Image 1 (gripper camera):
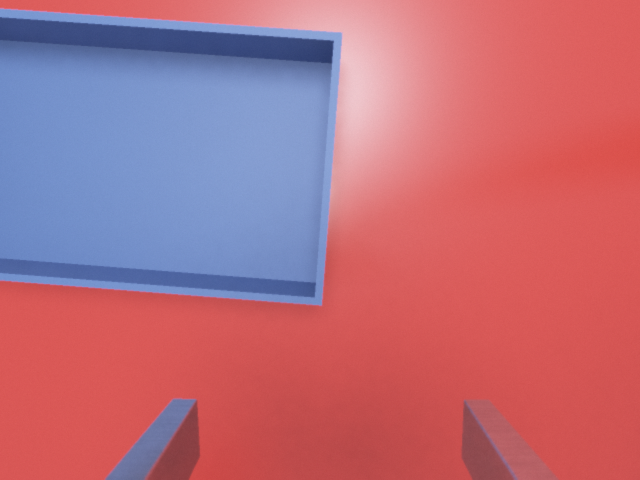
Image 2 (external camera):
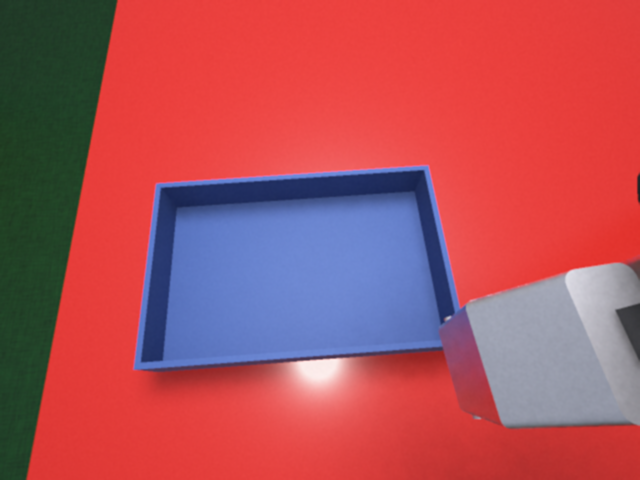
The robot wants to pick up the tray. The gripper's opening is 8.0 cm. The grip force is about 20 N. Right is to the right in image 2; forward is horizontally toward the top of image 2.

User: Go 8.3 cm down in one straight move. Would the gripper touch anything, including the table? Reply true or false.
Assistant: false
